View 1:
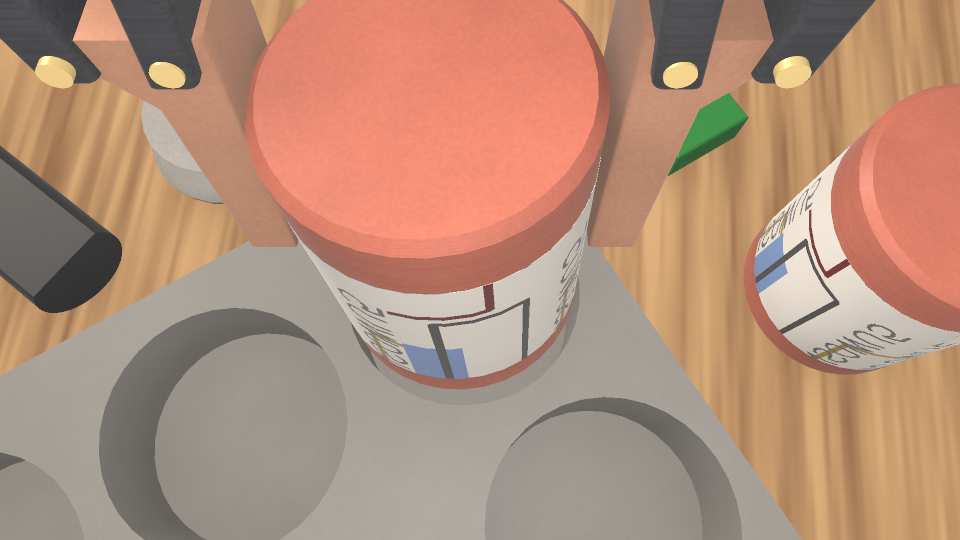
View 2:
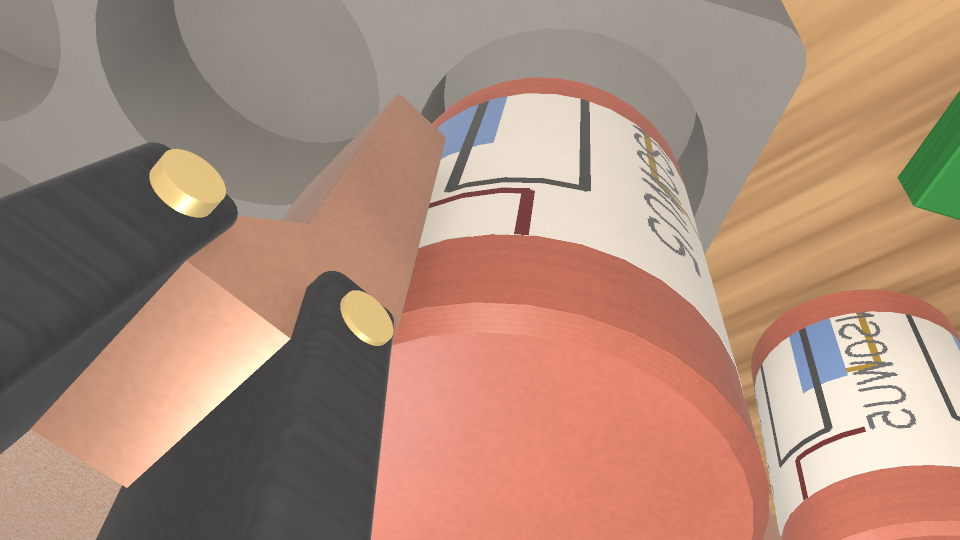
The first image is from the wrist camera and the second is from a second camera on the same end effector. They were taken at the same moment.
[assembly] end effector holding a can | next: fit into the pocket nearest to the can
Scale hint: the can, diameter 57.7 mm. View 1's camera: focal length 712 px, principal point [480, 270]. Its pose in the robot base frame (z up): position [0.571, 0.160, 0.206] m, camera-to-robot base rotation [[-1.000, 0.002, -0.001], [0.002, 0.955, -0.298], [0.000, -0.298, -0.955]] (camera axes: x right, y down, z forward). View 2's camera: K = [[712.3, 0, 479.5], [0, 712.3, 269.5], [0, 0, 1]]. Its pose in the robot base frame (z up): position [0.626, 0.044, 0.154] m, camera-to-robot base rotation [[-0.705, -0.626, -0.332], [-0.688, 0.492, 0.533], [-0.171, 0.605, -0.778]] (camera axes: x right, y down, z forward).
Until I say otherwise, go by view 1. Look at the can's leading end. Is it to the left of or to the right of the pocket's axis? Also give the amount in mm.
left, 0.5 mm

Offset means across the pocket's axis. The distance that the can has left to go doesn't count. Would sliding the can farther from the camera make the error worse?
No

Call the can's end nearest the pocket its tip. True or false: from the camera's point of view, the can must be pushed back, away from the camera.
True

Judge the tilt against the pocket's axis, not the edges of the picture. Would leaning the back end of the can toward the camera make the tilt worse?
No

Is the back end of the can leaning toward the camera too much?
No

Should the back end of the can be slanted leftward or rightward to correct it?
It should be slanted rightward.

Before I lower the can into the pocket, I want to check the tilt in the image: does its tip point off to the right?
Yes
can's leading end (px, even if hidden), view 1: [460, 280]
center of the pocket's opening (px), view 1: [463, 287]
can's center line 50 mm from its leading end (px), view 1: [442, 179]
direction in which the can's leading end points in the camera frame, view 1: [0.05, 0.40, 0.91]
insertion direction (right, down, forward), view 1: [0.00, 0.30, 0.95]
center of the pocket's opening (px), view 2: [555, 174]
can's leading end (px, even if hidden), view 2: [540, 213]
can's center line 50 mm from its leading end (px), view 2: [522, 367]
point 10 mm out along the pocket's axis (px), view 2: [551, 198]
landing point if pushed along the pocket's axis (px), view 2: [547, 178]
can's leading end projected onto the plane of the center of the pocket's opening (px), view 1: [462, 295]
